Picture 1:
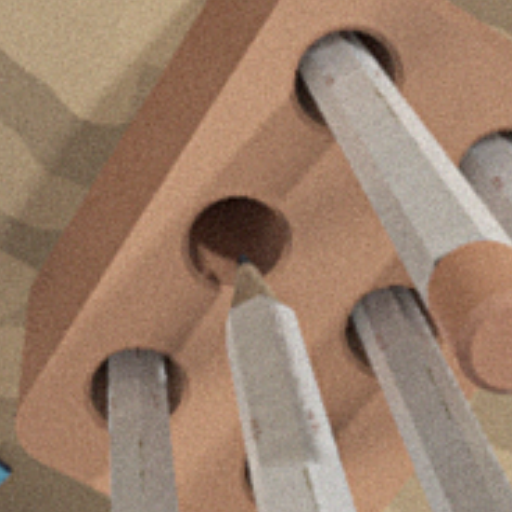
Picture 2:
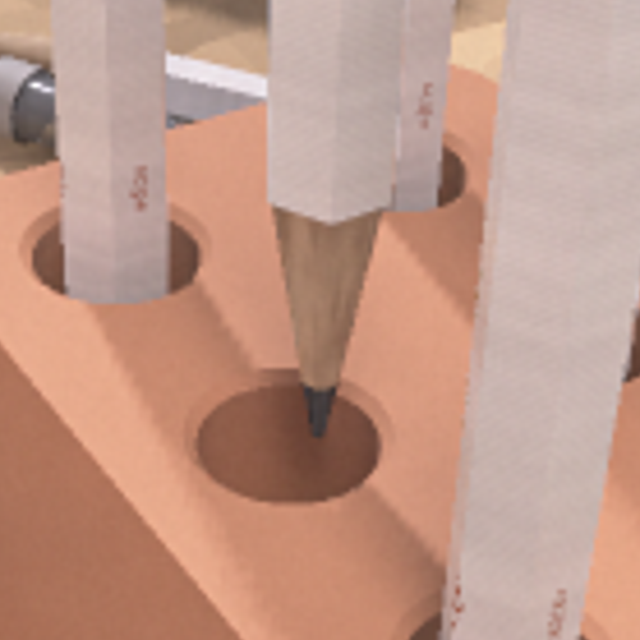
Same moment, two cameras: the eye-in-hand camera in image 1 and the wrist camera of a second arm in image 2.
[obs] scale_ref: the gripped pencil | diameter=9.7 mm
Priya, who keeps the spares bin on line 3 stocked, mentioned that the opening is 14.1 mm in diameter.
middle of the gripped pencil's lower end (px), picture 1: (242, 257)
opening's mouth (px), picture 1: (236, 244)
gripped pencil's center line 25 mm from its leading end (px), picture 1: (261, 336)
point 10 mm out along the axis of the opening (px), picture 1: (244, 273)
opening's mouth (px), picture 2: (289, 433)
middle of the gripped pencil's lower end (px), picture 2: (318, 434)
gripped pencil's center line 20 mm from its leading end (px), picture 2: (327, 216)
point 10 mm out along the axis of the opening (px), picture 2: (293, 328)
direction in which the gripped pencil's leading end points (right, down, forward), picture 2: [-0.08, 0.76, 0.65]
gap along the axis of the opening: 0.1 mm
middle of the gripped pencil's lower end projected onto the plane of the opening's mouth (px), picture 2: (318, 435)
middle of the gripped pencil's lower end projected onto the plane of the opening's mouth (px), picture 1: (242, 257)
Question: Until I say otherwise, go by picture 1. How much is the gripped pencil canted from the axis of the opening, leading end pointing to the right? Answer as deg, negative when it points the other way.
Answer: 0
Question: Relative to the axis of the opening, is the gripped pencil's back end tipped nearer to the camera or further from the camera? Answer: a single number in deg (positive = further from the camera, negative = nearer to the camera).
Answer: 0
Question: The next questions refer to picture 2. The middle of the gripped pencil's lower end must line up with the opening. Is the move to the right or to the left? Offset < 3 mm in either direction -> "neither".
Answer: neither
